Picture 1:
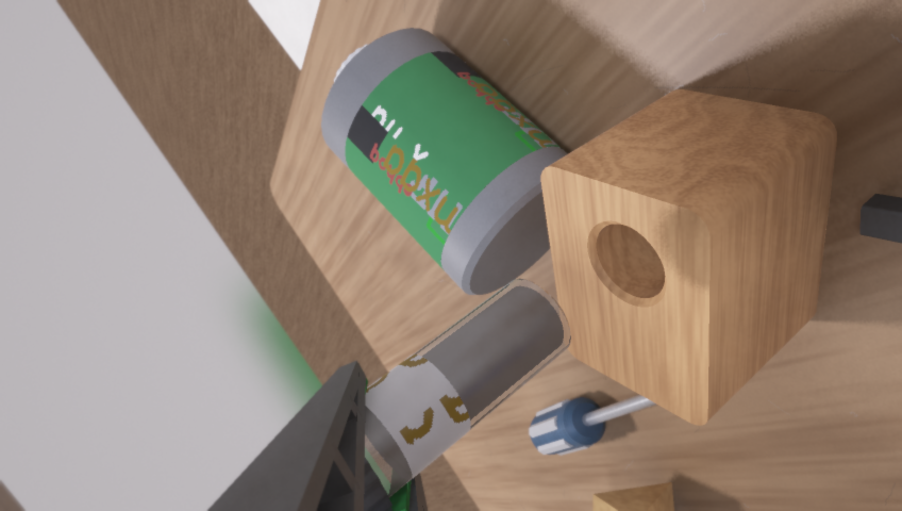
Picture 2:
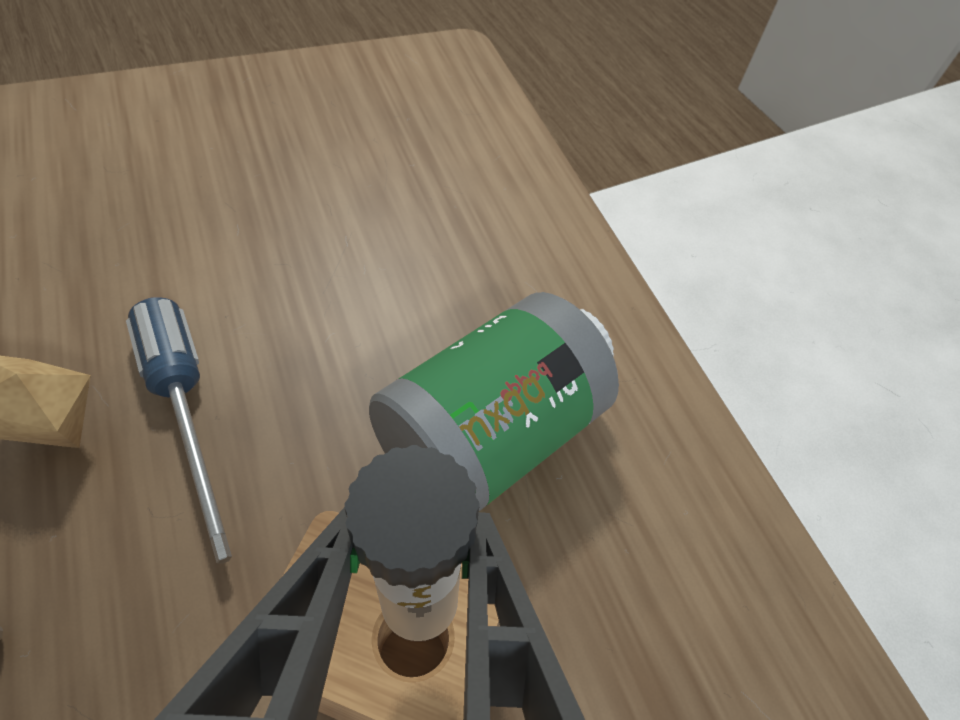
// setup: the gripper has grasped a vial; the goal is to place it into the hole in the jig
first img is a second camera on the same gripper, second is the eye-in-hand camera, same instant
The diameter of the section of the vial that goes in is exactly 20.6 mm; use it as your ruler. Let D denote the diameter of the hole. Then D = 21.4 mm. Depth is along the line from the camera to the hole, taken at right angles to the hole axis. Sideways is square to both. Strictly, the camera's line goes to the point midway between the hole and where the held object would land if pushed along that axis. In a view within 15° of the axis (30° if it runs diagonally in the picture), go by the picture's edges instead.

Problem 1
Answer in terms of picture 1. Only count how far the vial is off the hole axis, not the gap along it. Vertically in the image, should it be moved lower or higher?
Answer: Lower
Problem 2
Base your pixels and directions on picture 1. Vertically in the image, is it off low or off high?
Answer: High
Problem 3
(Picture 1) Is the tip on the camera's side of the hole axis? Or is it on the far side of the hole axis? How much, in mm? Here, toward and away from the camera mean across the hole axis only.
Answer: far side, 2.7 mm
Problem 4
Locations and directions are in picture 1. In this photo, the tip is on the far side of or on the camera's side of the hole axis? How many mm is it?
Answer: far side, 2.7 mm
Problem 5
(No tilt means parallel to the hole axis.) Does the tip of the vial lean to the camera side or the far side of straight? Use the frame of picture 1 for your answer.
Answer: It leans to the camera side, by 1.8°.
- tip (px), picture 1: (541, 313)
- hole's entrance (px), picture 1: (625, 264)
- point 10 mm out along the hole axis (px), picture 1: (598, 284)
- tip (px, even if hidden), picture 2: (419, 601)
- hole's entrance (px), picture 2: (413, 637)
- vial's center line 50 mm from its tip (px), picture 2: (414, 534)
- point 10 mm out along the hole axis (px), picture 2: (413, 629)
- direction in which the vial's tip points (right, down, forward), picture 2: [-0.06, 0.57, 0.82]
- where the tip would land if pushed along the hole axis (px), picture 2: (418, 624)
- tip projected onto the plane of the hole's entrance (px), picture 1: (613, 260)
